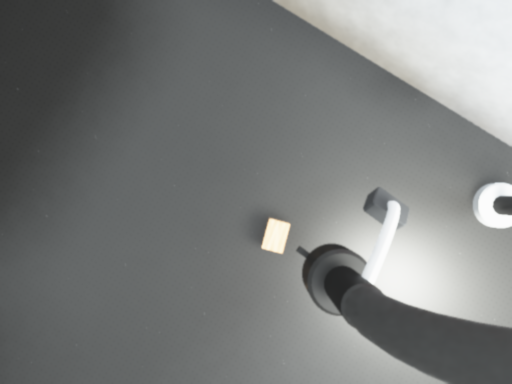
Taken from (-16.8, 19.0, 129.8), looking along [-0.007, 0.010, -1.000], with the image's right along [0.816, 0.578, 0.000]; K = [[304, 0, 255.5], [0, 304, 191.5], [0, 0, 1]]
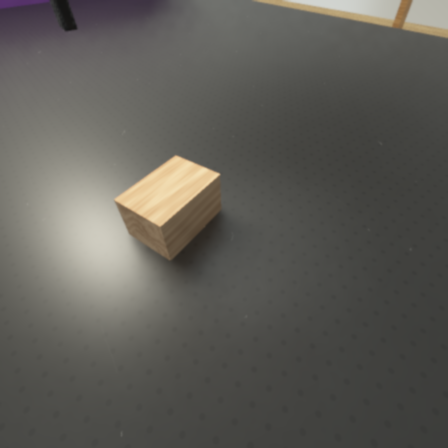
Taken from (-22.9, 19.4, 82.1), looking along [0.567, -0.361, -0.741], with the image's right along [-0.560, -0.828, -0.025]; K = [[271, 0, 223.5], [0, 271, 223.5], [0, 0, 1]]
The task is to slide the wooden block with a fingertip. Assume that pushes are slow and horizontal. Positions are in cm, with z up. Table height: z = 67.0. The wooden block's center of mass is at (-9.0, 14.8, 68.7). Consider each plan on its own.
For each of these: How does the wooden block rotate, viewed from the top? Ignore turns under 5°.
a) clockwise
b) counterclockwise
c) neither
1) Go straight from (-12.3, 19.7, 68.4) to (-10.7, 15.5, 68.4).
b
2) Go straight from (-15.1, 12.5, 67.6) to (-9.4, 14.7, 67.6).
c
